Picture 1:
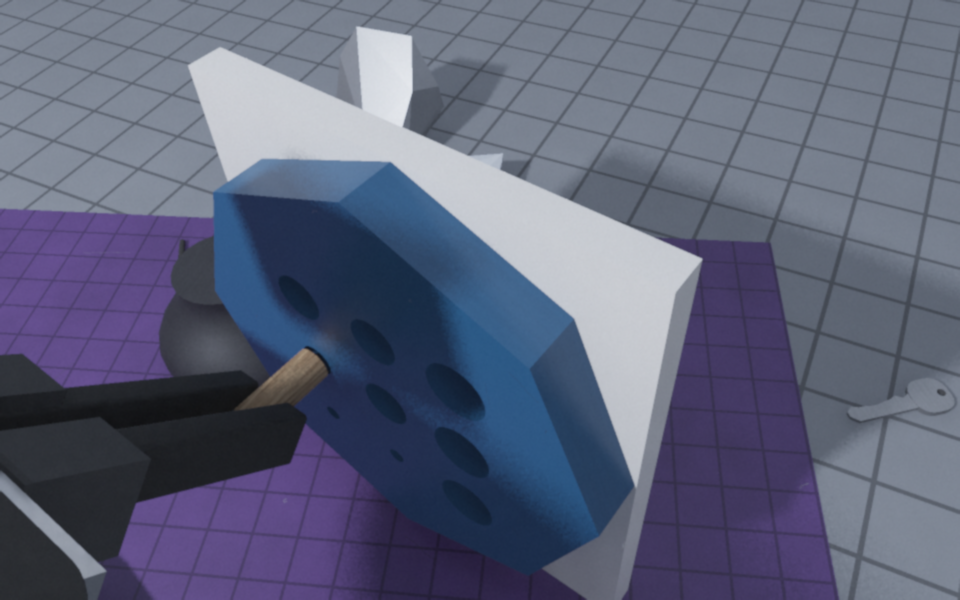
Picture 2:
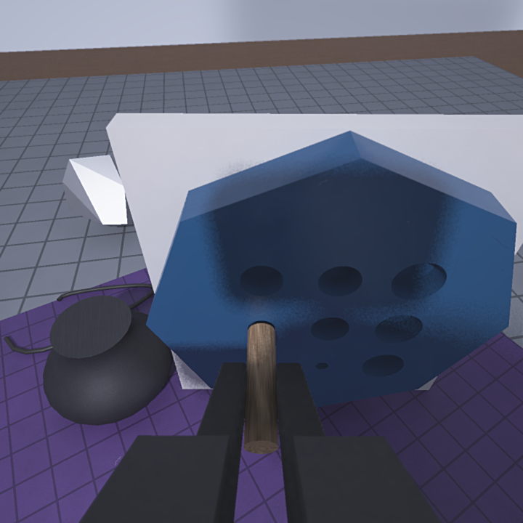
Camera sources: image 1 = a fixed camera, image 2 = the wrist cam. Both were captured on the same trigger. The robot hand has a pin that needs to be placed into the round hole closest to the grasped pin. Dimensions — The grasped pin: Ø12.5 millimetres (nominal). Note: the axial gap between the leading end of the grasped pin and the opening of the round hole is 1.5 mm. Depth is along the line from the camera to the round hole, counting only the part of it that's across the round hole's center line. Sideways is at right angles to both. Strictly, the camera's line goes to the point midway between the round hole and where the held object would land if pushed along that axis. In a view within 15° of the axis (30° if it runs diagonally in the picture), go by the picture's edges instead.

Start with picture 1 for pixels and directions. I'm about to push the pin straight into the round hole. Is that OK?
Yes. It's lined up and straight, so slide it straight in.
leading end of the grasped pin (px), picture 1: [314, 363]
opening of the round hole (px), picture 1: [317, 360]
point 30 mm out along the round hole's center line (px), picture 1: [252, 419]
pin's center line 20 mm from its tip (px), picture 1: [271, 401]
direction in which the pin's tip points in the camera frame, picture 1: [0.60, -0.60, 0.52]
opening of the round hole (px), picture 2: [261, 329]
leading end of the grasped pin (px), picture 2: [261, 331]
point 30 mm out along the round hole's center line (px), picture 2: [261, 389]
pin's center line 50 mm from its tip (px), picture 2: [261, 445]
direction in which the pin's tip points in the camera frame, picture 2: [0.00, -0.68, 0.73]
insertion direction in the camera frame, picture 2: [0.00, -0.68, 0.73]
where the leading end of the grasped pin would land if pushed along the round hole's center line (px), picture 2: [261, 329]
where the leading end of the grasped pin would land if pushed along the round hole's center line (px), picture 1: [317, 360]

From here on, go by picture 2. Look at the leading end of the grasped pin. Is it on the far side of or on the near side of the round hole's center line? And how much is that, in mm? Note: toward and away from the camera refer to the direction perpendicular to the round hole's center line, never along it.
0.0 mm
